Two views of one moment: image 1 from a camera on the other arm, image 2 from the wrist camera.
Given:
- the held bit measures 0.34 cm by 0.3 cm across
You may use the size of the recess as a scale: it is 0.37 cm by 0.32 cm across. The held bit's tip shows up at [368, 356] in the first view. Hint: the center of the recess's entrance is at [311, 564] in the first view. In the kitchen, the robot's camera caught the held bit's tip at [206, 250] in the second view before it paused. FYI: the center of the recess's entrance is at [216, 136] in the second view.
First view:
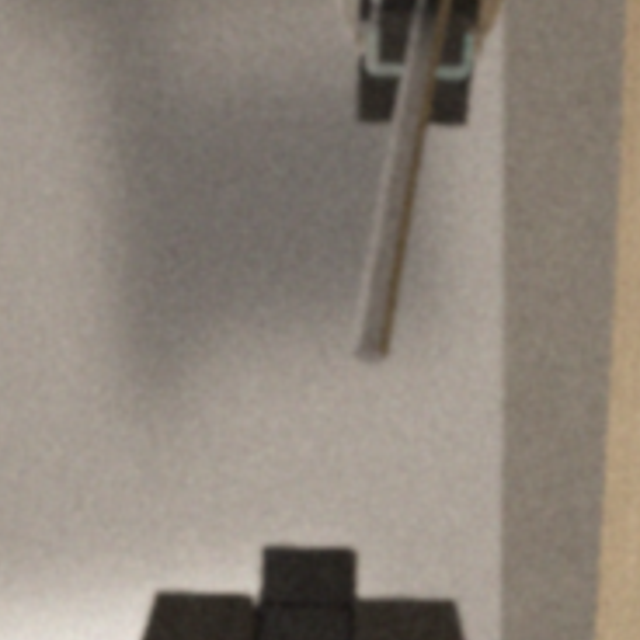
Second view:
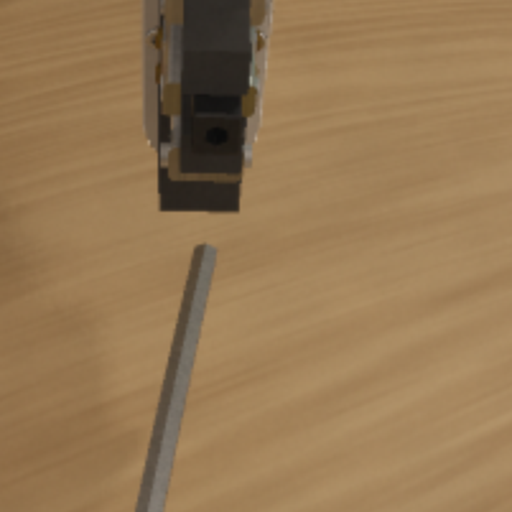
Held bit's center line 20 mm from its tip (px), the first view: [400, 174]
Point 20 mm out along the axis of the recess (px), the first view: [325, 364]
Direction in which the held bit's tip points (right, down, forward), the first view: [-0.10, 0.94, -0.33]
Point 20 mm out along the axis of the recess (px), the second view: [219, 229]
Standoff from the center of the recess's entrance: 19.8 mm
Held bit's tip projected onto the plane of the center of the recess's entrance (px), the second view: [204, 156]
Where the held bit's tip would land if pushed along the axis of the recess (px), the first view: [359, 556]

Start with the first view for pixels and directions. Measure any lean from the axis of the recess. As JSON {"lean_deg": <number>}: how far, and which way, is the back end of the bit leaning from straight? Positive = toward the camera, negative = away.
{"lean_deg": 11}

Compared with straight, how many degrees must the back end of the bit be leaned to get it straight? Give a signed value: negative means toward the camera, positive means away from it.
+11°

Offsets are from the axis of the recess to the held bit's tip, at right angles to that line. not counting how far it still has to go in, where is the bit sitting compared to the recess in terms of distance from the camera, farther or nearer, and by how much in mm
nearer, 1.8 mm

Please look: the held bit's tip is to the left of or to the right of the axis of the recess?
Right

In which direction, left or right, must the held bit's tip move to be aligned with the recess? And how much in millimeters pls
Left, 3.8 mm
